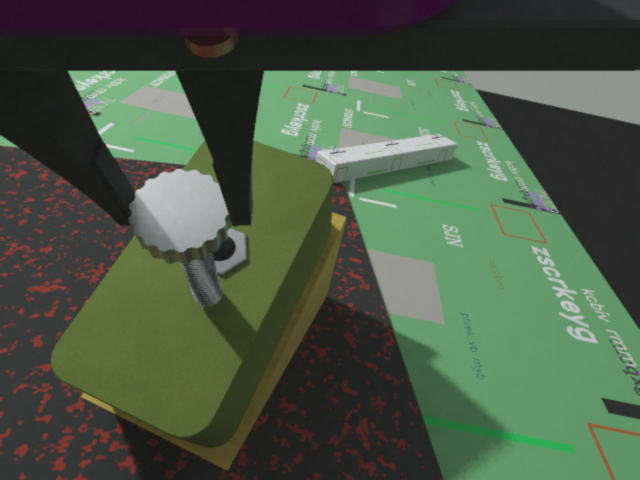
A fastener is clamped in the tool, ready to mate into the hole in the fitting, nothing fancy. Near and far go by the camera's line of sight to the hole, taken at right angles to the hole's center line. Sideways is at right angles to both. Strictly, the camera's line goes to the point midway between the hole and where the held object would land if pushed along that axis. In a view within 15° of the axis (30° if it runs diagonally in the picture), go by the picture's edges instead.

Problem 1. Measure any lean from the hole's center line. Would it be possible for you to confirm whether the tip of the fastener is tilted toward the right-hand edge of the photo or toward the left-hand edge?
It is tilted toward the left-hand edge.
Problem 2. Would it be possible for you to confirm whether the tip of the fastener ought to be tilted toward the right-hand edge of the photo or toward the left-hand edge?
It ought to be tilted toward the right-hand edge.
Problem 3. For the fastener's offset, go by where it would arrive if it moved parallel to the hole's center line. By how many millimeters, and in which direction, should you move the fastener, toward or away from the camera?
12.2 mm away from the camera
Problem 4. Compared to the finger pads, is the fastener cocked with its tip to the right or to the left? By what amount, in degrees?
left, 6 degrees
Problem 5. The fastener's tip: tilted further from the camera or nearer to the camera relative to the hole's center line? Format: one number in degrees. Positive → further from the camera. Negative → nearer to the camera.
3
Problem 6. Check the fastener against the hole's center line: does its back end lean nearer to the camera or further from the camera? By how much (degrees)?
nearer, 3 degrees
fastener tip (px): [208, 294]
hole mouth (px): [221, 248]
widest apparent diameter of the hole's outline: 30 px
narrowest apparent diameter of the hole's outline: 25 px
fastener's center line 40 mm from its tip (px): [184, 222]
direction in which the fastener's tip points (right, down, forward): [-0.10, 0.48, 0.87]
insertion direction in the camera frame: [0.00, 0.49, 0.87]
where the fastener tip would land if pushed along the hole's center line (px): [208, 294]
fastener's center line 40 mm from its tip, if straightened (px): [165, 220]
